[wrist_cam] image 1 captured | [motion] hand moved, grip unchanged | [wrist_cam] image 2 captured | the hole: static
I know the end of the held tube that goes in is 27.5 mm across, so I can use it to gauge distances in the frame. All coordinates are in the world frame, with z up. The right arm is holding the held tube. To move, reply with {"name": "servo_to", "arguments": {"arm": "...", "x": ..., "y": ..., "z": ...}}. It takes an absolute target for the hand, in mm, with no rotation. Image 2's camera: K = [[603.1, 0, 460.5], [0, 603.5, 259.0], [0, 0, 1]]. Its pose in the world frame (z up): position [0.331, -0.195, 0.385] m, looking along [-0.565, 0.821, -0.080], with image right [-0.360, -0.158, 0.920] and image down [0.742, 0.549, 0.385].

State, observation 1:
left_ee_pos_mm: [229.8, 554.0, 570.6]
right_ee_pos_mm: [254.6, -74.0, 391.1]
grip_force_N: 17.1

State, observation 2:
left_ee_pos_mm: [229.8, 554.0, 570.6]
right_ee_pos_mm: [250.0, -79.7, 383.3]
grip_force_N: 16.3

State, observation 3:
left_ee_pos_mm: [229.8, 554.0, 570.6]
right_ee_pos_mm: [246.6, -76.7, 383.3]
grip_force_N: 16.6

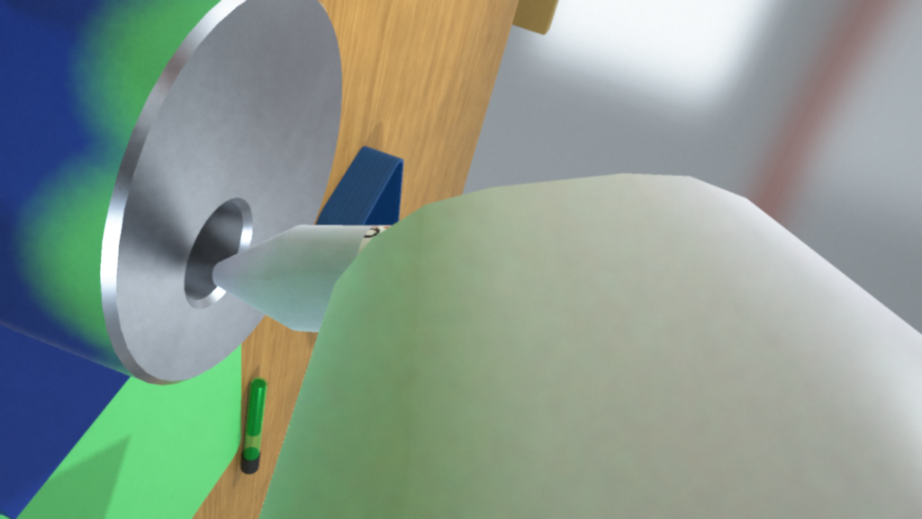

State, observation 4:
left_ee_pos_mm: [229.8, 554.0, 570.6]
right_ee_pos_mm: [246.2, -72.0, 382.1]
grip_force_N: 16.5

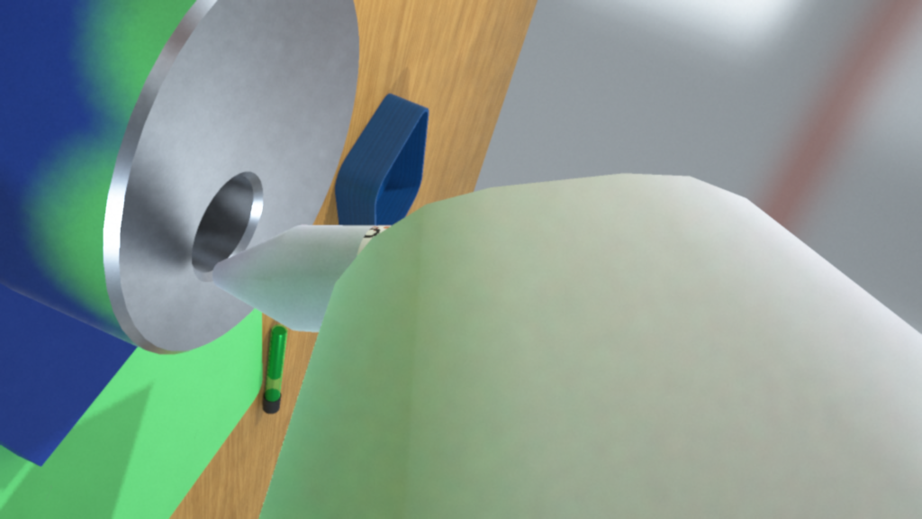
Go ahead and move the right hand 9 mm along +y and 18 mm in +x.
{"name": "servo_to", "arguments": {"arm": "right", "x": 264.2, "y": -63.0, "z": 382.1}}
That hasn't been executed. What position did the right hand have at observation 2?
[250.0, -79.7, 383.3]
